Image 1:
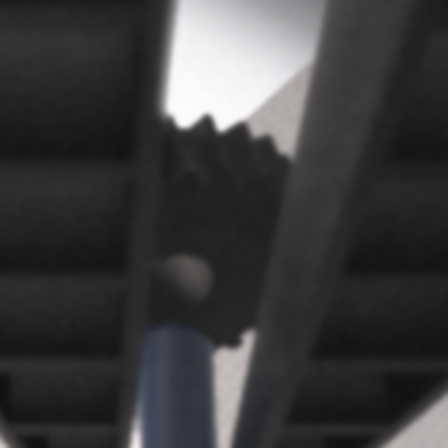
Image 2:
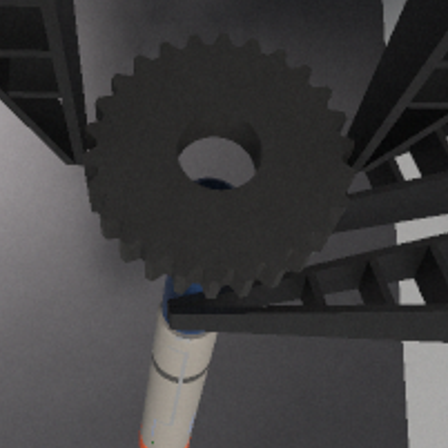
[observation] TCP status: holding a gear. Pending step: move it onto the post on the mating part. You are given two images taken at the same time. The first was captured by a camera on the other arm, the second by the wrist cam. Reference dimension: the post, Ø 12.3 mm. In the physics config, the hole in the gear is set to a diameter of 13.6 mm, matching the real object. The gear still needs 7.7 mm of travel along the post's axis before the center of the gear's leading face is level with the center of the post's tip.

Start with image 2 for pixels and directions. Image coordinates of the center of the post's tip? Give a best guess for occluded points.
(212, 198)

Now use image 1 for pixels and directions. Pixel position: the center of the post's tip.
(167, 339)

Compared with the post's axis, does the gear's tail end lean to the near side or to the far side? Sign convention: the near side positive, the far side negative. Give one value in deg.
-5

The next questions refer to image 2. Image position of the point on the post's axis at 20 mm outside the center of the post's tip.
(227, 124)

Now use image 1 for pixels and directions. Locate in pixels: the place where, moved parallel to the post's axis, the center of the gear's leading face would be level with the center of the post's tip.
(164, 341)

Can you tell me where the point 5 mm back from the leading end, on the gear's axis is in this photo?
(153, 262)

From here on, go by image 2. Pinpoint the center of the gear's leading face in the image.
(215, 173)

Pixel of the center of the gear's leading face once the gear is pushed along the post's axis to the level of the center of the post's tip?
(209, 200)

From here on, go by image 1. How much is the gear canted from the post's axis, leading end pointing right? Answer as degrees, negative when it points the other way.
+14

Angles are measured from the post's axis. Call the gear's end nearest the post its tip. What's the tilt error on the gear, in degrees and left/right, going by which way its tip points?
14° right

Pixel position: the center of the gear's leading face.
(163, 291)

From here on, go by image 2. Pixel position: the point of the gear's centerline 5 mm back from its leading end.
(217, 161)

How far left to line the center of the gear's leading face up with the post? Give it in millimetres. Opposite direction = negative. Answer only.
-0.4
